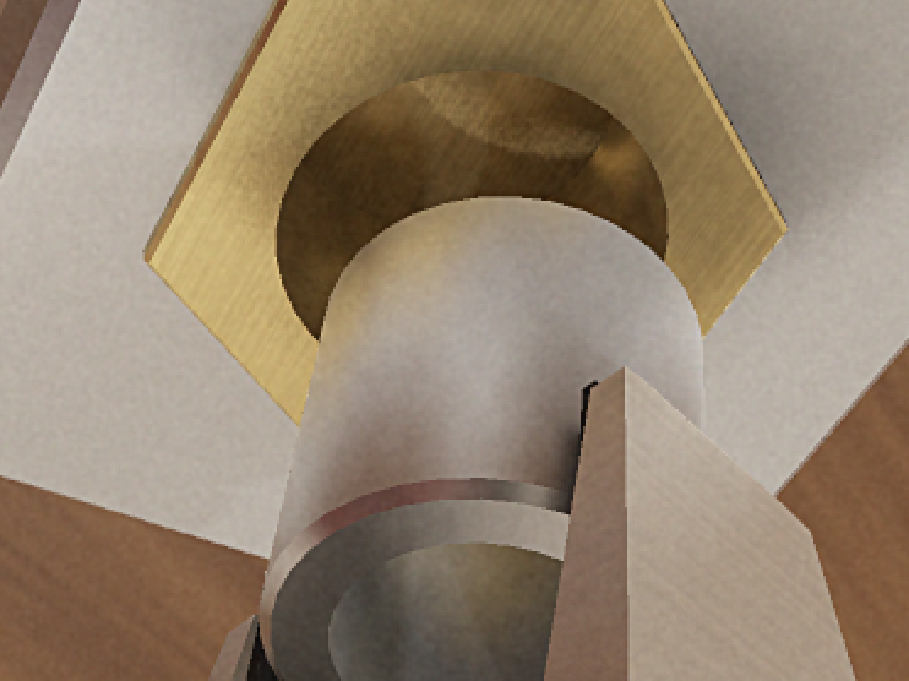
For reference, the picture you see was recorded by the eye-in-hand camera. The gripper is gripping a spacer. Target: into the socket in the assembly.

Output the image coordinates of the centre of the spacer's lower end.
[513, 356]

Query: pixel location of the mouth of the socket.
[475, 247]

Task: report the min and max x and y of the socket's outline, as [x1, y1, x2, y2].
[276, 71, 667, 399]

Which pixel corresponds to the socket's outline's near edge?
[445, 73]

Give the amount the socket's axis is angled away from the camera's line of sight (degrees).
35

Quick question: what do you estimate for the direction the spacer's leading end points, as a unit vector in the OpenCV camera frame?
[0.00, -0.70, 0.71]

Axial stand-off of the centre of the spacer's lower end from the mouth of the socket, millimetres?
9.4 mm

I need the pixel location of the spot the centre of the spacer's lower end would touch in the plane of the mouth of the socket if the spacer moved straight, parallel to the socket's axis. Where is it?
[499, 272]

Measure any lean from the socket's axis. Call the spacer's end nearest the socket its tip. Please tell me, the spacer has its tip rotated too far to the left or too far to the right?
Too far to the right.

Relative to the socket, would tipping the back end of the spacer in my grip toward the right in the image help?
Yes

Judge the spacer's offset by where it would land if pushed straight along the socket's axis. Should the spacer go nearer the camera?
Yes

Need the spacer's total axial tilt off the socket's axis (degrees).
10
